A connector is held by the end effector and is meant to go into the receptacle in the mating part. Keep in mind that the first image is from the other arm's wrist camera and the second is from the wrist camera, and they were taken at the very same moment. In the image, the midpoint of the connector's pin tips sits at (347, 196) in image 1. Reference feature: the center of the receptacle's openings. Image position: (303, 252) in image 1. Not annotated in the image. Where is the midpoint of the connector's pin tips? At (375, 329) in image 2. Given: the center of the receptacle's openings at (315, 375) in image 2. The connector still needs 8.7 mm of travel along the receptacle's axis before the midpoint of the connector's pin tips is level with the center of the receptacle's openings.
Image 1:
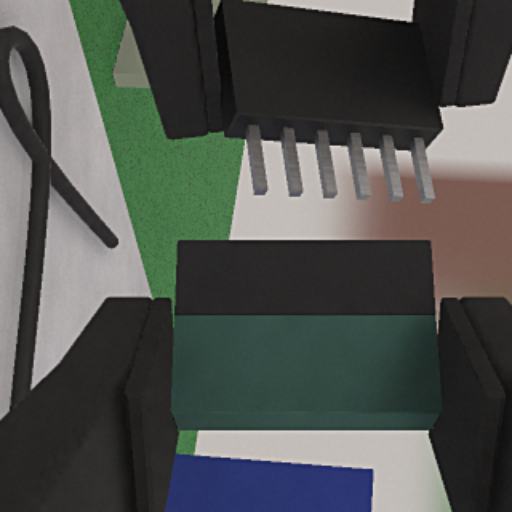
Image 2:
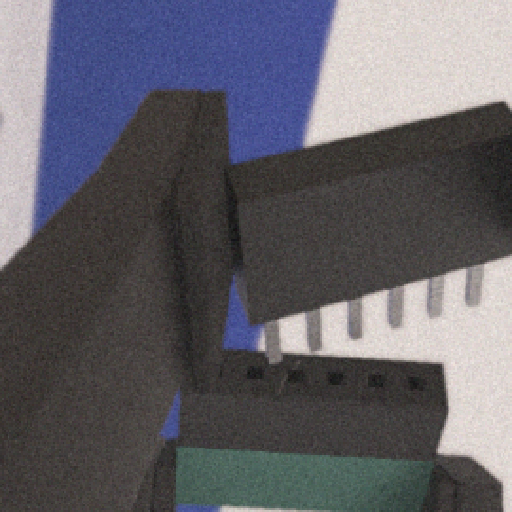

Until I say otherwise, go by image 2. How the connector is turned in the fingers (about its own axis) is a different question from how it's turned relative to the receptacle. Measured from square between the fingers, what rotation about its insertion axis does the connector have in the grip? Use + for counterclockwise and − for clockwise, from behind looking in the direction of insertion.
18.6°
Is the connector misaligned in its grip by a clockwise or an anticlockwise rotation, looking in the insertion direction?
Anticlockwise
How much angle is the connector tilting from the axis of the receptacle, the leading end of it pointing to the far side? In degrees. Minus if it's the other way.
3.8
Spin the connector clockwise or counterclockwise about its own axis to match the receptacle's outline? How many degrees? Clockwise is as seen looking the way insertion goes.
clockwise, 18.6°
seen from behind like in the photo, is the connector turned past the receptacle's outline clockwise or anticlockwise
anticlockwise
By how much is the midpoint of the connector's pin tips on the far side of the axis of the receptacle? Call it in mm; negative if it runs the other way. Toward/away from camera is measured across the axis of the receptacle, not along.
1.2
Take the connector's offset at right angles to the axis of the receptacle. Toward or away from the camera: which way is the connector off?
Away from the camera
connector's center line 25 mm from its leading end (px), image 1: (321, 44)
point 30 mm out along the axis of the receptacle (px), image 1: (300, 68)
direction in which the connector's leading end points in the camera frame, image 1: [0.13, 0.95, -0.28]
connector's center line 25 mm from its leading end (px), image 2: (377, 174)
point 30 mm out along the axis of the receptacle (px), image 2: (344, 192)
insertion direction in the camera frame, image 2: [-0.11, 0.76, 0.64]
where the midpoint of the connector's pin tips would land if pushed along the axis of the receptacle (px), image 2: (365, 377)
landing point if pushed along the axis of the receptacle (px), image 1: (349, 253)
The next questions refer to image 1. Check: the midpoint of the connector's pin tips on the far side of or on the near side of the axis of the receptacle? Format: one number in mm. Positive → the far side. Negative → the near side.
0.7
